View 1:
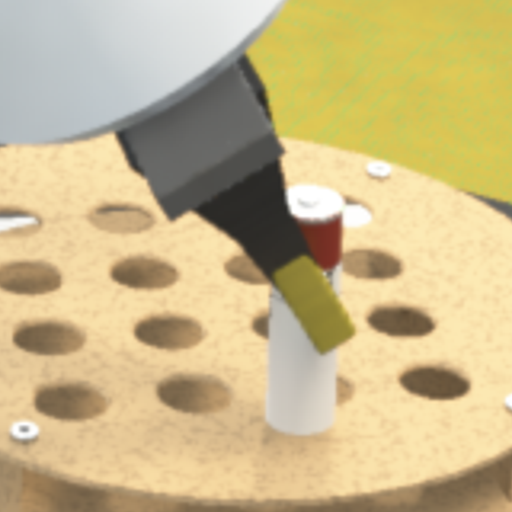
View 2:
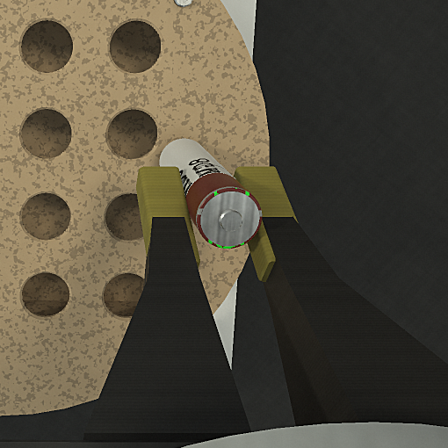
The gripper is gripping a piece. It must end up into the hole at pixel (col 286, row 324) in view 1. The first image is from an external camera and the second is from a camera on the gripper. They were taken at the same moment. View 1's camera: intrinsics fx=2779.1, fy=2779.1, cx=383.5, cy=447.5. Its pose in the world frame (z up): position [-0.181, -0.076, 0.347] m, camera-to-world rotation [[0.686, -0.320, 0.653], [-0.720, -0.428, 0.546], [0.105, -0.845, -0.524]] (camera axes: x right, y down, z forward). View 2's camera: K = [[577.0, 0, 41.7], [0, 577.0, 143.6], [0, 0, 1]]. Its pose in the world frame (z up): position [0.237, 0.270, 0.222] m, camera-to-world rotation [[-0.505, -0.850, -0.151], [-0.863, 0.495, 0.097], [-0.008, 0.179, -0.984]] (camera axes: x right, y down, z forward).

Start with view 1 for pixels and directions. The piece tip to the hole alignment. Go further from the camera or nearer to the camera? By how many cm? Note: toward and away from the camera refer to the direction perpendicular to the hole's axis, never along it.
further, 4.2 cm

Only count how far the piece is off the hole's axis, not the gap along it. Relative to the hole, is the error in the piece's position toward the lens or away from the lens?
Toward the lens

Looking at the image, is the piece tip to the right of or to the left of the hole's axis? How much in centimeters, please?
right, 0.5 cm

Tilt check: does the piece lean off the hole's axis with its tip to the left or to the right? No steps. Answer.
right
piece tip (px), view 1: [300, 418]
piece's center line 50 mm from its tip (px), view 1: [308, 201]
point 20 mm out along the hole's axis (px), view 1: [294, 244]
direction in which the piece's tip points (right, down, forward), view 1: [-0.05, 0.85, 0.52]
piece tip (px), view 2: [182, 160]
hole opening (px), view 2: [46, 134]
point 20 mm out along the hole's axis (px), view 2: [46, 146]
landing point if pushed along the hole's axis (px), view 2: [181, 159]
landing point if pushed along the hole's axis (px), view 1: [299, 425]

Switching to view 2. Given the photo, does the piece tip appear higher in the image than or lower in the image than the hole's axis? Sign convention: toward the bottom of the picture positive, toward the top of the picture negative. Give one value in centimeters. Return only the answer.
0.8

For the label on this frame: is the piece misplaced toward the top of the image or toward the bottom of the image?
Bottom

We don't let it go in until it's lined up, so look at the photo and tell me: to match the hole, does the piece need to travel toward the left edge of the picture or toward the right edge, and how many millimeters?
Toward the left edge, 42 mm

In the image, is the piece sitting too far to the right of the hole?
Yes
